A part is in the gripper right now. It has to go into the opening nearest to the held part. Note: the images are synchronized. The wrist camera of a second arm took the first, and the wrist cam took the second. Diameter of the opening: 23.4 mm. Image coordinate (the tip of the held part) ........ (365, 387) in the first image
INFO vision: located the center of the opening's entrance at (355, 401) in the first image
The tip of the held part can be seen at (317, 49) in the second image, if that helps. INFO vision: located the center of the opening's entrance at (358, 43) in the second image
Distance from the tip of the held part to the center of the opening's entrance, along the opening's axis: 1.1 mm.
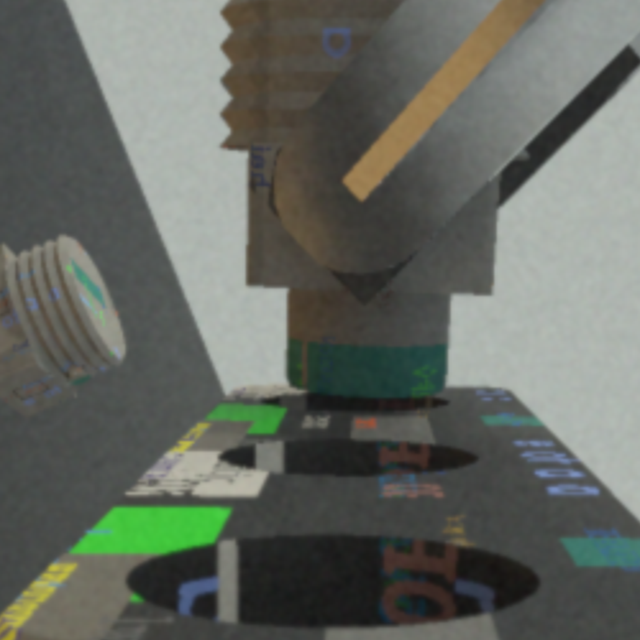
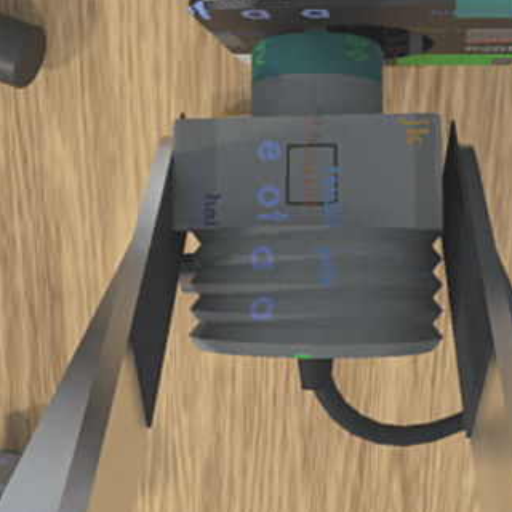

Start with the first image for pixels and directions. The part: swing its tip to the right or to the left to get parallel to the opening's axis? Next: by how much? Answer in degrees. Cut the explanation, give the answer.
Right, 2°
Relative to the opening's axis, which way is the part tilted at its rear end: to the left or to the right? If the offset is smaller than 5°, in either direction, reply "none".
none
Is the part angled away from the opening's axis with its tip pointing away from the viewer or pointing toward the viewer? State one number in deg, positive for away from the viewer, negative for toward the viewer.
2
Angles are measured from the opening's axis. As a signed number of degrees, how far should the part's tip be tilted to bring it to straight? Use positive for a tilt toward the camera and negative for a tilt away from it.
+2°
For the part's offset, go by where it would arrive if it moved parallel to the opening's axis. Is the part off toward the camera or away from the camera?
away from the camera
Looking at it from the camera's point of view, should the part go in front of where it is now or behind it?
front
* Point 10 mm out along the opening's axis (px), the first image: (355, 318)
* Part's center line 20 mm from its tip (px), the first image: (371, 225)
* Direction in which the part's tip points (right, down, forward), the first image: [-0.04, 0.97, 0.26]
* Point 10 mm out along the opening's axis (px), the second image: (356, 107)
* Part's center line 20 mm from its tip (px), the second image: (316, 177)
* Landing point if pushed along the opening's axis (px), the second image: (317, 42)
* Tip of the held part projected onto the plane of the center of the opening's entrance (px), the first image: (365, 396)
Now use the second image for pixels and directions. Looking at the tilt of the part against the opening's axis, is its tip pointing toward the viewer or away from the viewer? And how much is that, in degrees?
Away, 2°
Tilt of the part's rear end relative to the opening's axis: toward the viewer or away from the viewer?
Toward
